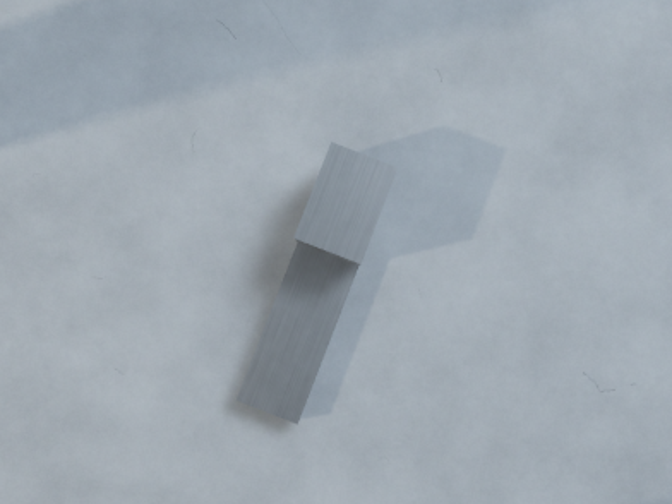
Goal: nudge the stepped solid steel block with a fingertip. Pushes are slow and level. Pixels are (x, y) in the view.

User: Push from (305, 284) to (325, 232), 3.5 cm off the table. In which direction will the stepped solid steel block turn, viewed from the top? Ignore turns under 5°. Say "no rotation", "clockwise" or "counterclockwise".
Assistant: no rotation
